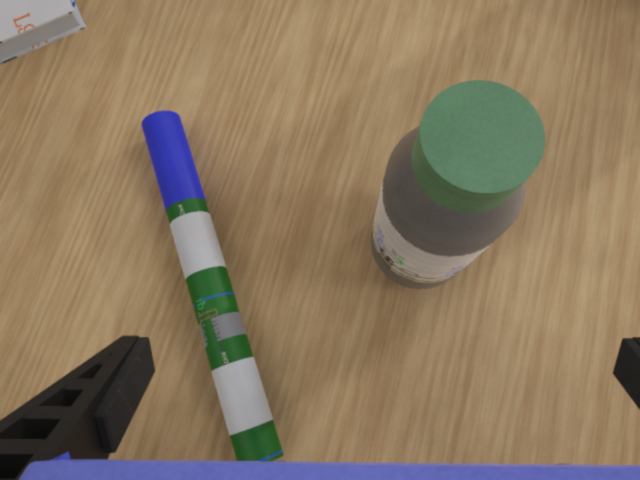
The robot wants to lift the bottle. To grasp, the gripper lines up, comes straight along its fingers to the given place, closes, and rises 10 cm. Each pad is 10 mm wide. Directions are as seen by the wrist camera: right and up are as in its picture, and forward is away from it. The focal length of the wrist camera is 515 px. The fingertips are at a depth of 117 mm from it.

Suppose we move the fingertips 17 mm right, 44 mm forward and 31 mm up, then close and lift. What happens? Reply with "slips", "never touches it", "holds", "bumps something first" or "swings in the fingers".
holds
